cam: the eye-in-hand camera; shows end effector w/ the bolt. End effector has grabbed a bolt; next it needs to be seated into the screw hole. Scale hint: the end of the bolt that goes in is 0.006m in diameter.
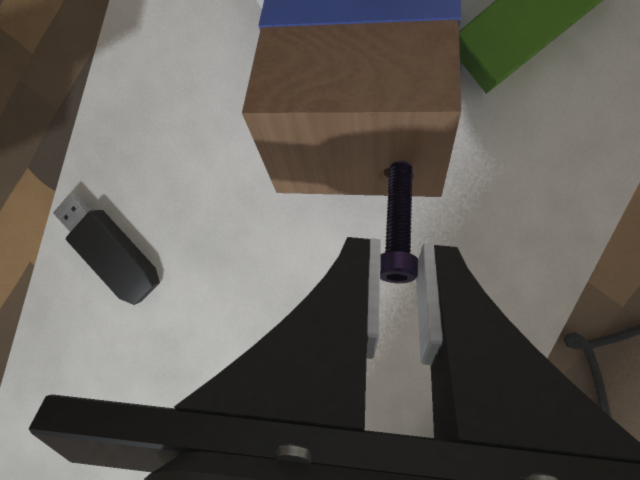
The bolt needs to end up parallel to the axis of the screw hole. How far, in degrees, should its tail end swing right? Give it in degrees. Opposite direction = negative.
0.0
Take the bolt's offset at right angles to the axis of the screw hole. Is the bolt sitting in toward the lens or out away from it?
in
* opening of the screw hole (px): (396, 176)
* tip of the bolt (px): (400, 167)
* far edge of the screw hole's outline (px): (395, 183)
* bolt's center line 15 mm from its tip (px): (398, 220)
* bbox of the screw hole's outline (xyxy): [383, 169, 408, 183]
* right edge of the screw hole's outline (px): (408, 176)
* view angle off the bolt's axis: 56.2 degrees
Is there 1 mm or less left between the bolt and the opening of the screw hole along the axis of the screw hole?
yes
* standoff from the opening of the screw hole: 0.2 mm
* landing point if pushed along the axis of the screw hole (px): (400, 166)
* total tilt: 0.0 degrees
